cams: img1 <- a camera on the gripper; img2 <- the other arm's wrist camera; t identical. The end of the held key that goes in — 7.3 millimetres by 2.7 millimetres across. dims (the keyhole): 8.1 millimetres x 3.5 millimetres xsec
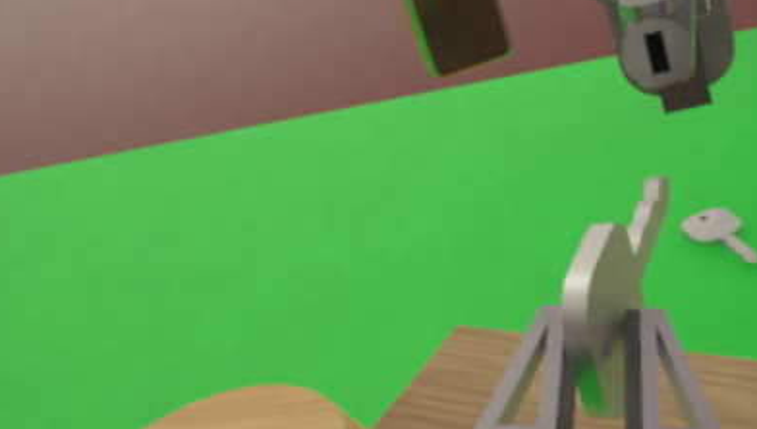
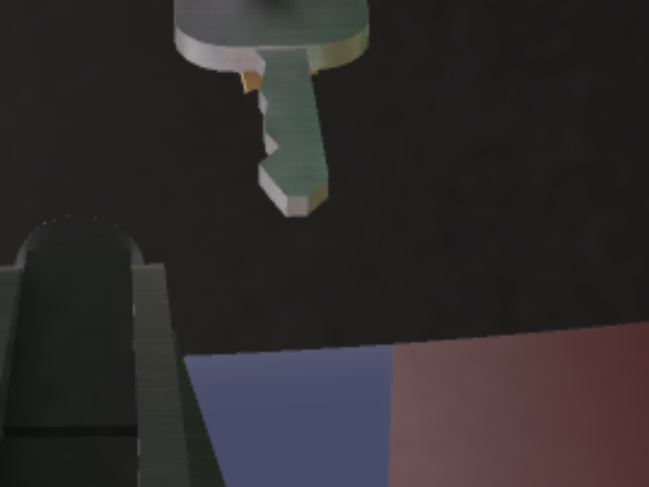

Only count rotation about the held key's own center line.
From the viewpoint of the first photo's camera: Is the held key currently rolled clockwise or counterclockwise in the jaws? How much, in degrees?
14° counterclockwise
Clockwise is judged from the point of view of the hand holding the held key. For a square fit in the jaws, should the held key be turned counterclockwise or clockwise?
Clockwise
